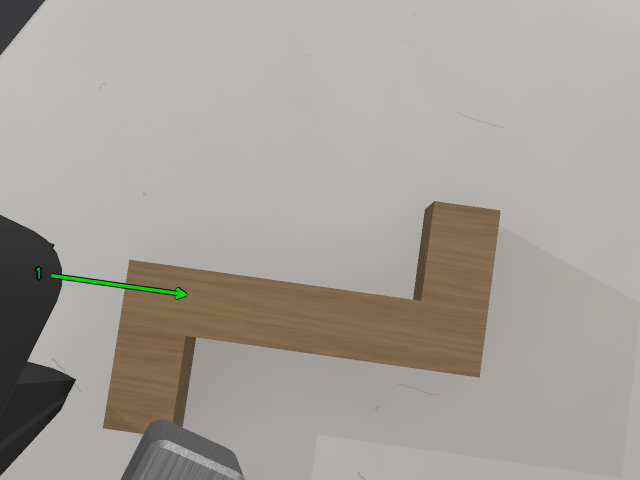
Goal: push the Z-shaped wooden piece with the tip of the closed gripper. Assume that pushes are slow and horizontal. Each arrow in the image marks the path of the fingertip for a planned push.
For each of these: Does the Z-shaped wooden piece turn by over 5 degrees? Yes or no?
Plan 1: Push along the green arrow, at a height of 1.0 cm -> No
